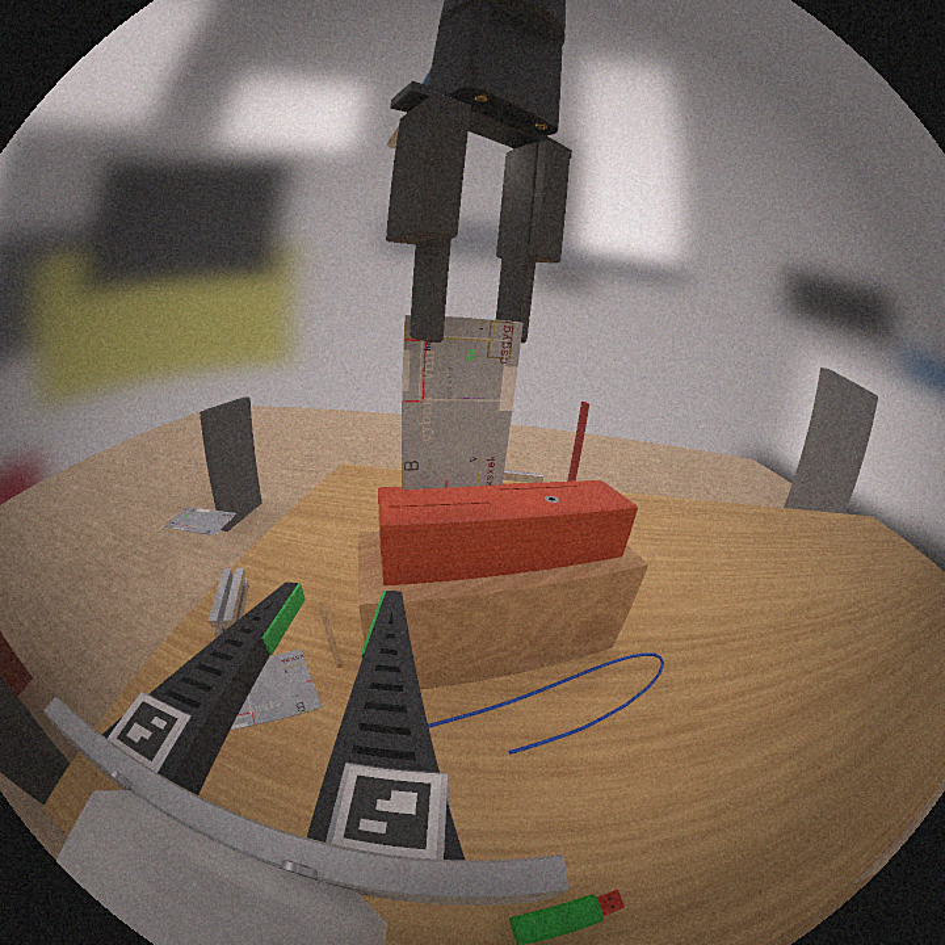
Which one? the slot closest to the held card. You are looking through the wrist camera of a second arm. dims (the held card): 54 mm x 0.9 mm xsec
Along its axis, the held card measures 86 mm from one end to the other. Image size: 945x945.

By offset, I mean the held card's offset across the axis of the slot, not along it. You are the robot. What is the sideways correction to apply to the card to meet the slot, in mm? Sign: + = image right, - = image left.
-6 mm
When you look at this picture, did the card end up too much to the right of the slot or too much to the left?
right
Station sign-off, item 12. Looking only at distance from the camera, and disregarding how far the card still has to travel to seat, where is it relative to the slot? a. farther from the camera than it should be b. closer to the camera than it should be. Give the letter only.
a
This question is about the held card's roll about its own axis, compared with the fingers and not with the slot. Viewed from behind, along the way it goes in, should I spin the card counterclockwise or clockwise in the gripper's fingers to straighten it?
counterclockwise
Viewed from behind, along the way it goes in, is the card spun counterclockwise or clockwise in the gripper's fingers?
clockwise
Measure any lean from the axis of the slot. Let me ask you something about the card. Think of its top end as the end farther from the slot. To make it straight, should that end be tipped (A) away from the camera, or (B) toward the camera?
A
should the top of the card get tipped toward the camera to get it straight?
no
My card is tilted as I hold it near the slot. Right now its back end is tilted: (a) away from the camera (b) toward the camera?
b
